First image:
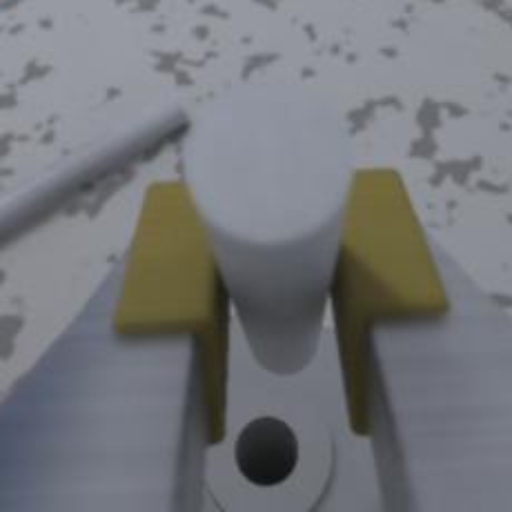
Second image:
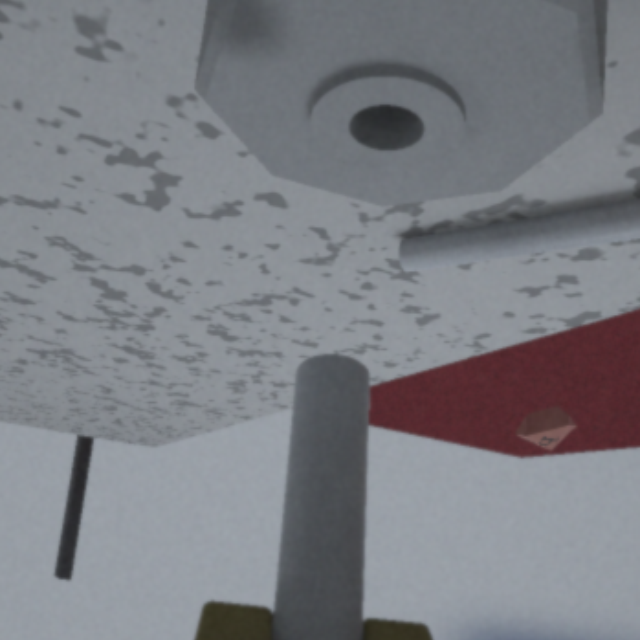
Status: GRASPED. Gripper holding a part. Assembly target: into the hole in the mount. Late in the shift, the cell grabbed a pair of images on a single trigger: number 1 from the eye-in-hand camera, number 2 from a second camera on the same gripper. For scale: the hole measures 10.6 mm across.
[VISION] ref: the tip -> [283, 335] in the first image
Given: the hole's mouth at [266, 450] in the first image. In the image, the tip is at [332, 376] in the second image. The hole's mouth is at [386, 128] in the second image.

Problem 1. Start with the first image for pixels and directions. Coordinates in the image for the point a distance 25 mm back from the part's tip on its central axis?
[281, 302]
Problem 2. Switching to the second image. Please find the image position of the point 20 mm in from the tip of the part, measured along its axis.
[324, 516]
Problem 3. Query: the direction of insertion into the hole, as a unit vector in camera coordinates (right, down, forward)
[0.11, -0.98, 0.16]
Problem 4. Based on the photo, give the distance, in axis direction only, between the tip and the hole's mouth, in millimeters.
36.4
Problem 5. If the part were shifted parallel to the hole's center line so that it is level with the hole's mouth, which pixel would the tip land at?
[359, 125]
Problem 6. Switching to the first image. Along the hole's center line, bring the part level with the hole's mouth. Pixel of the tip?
[290, 448]
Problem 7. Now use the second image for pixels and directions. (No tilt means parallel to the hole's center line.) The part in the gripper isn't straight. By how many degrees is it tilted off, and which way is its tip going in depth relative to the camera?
20°, tip away from the camera
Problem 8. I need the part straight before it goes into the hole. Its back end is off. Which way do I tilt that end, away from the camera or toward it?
Away from the camera.
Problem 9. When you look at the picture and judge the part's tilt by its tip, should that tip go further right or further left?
The tip should go further right.
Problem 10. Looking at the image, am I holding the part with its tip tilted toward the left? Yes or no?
Yes
